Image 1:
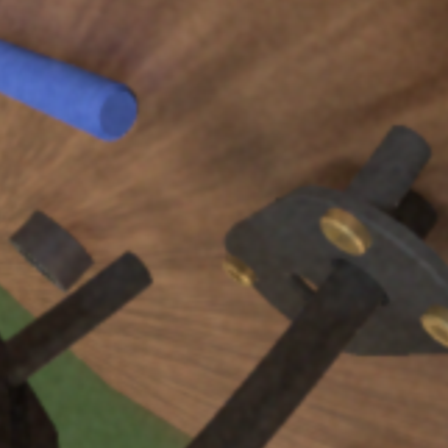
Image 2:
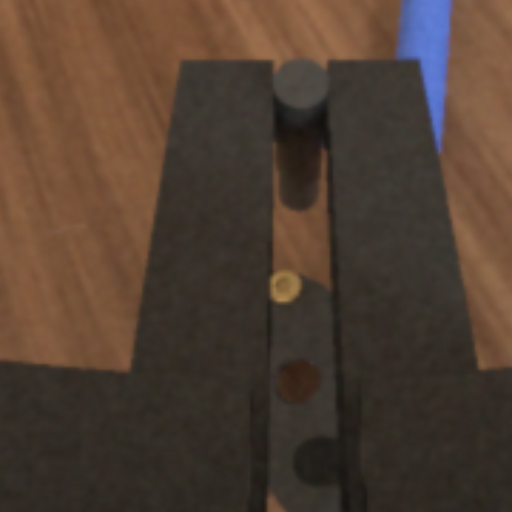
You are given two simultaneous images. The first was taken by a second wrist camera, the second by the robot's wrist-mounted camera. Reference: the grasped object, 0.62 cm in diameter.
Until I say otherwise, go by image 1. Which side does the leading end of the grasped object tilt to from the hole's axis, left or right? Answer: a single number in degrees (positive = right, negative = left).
9.5
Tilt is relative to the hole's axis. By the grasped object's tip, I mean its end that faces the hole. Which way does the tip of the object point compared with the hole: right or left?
Right
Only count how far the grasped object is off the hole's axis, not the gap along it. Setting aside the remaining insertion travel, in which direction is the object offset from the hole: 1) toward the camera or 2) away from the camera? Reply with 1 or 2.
2
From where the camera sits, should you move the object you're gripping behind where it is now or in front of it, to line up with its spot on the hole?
In front
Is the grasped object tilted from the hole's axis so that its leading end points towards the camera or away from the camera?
away
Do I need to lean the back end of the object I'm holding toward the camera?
No.
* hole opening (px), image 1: (309, 292)
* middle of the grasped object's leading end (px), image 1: (139, 268)
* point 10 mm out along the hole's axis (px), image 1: (258, 355)
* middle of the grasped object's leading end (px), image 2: (298, 191)
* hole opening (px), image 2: (297, 380)
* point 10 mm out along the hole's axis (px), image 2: (280, 371)
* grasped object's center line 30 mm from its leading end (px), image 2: (300, 112)
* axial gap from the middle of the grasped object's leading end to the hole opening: 8 mm
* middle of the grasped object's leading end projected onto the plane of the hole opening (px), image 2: (310, 208)
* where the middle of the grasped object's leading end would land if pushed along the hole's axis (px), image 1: (175, 226)
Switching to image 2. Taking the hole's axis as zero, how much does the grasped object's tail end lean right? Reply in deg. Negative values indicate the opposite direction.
13.8
